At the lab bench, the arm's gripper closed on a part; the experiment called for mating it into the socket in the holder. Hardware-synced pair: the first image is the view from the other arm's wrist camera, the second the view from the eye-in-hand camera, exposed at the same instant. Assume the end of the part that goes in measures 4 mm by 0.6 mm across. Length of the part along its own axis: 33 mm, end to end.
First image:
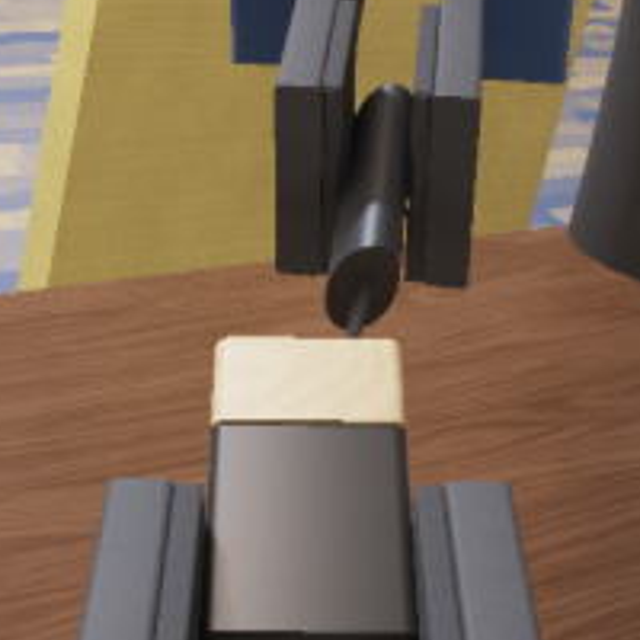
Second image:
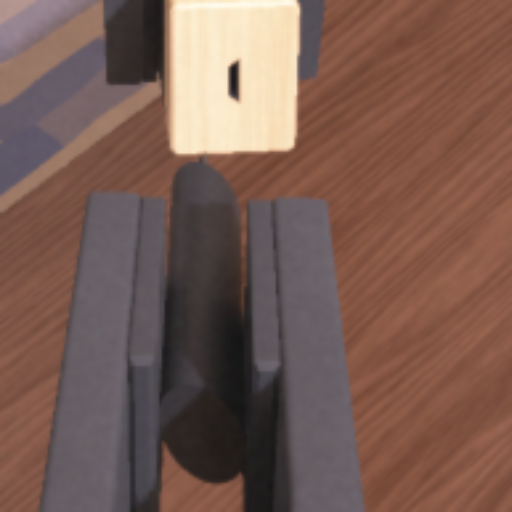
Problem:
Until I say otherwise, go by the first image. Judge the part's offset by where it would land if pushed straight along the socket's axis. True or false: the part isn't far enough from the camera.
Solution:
False

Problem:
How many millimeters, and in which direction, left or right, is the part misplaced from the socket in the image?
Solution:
4 mm, right

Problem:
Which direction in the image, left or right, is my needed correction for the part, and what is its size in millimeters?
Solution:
Left, 4 mm

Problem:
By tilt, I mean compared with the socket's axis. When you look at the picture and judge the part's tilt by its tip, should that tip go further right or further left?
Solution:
The tip should go further right.

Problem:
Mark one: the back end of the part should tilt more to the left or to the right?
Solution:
left

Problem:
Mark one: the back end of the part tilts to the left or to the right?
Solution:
right

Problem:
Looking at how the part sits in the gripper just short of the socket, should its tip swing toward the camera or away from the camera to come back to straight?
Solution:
Its tip should swing 6.6° away from the camera.

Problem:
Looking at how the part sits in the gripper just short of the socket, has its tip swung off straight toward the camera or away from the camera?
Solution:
Its tip has swung 6.6° toward the camera.
